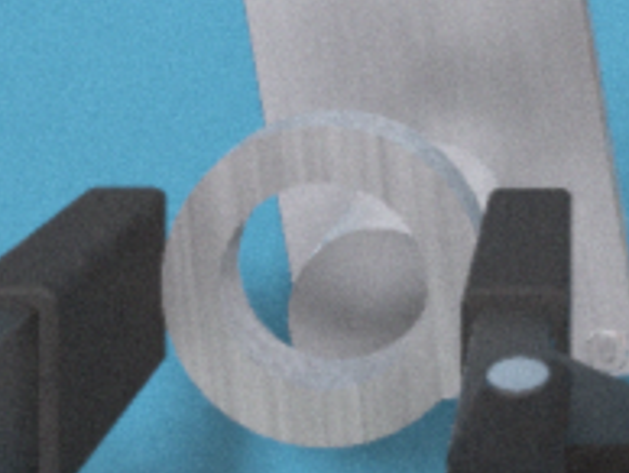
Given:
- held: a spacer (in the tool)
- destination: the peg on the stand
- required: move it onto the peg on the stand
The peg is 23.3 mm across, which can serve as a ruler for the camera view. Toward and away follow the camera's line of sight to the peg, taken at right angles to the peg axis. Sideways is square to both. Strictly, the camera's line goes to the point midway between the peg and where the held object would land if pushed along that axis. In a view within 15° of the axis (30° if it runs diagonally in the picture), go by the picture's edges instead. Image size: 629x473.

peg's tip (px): (378, 318)
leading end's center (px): (337, 261)
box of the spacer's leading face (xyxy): [184, 108, 491, 414]
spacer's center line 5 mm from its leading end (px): (326, 280)
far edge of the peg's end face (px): (332, 395)
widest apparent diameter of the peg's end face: 184 px
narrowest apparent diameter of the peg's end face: 177 px
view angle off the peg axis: 29.2°
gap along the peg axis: 7 mm
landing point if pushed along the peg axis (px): (354, 236)

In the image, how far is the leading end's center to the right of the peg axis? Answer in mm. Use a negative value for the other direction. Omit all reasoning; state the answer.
-8

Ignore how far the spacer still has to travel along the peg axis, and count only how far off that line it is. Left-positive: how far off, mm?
8 mm

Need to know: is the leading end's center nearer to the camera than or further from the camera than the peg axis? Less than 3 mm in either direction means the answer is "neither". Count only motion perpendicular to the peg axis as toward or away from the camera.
nearer

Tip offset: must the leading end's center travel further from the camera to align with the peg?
yes

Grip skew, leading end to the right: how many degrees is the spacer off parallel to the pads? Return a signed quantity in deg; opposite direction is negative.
1.3
